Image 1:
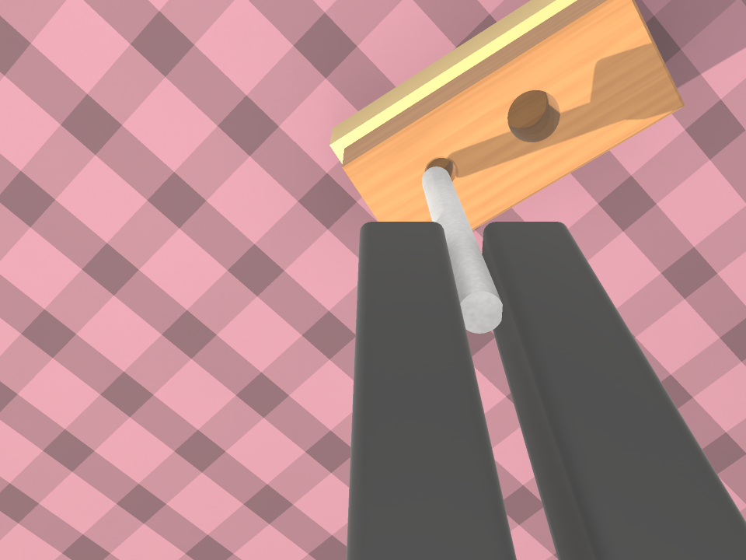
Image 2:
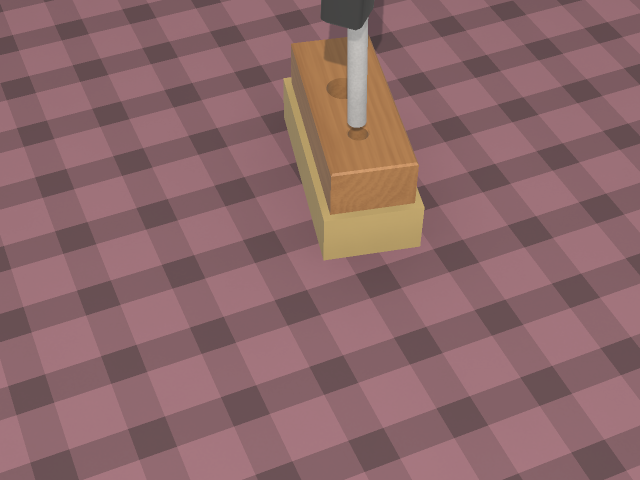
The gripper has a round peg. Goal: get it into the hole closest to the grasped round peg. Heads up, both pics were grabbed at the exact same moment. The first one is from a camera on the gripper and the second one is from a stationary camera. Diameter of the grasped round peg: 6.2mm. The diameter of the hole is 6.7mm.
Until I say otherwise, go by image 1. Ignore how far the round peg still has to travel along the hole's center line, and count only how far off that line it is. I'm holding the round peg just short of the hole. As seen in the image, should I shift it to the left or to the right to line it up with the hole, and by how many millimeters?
To the right, 2 mm

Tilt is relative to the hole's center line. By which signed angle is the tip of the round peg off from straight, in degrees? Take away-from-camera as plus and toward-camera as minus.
+2°

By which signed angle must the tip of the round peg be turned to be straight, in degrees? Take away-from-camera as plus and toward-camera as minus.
-2°

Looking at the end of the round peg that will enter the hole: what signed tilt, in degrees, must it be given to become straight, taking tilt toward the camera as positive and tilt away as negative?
2°
